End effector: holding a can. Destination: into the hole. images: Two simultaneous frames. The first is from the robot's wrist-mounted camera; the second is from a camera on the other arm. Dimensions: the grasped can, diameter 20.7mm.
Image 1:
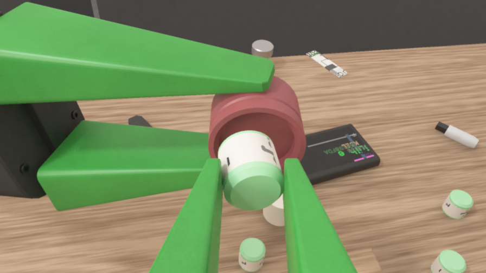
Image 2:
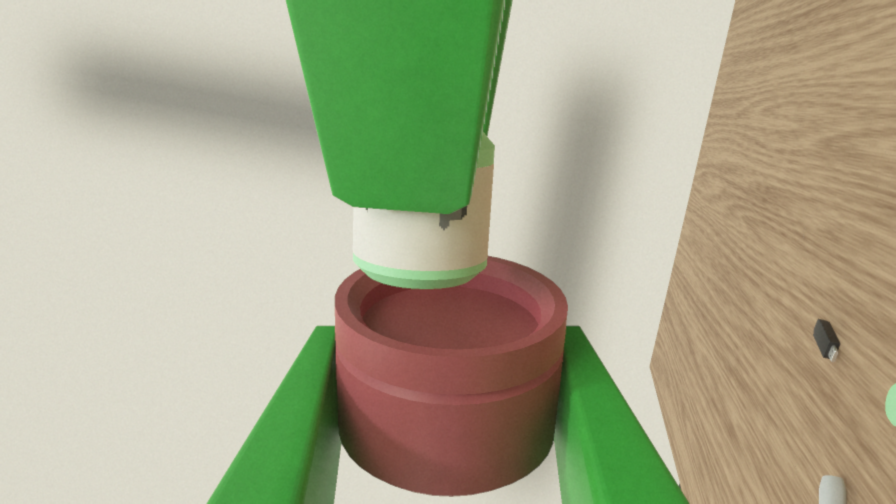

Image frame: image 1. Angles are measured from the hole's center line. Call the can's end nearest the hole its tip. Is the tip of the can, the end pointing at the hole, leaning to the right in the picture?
No
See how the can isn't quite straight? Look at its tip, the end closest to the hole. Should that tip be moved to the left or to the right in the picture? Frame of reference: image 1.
Right
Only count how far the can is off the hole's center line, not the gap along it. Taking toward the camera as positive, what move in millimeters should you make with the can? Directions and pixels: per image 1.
-4.8 mm
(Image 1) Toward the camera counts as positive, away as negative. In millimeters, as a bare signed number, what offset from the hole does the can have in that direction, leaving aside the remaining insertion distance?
4.8
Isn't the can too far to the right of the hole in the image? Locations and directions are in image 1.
No
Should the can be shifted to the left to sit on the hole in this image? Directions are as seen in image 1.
No
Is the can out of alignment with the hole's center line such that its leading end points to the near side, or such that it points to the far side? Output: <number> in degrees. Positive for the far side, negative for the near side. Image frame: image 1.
-1
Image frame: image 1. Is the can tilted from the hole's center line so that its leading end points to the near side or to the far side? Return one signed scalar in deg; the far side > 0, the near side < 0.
-1
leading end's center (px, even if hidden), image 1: (245, 149)
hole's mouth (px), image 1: (257, 147)
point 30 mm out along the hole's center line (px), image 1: (260, 207)
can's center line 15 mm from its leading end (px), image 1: (252, 177)
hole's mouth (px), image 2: (451, 296)
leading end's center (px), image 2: (419, 272)
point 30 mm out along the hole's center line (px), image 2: (457, 115)
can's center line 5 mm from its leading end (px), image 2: (420, 241)
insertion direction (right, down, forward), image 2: [-0.03, 0.92, 0.39]
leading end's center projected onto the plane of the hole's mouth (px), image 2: (418, 306)
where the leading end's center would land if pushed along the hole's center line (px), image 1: (245, 138)
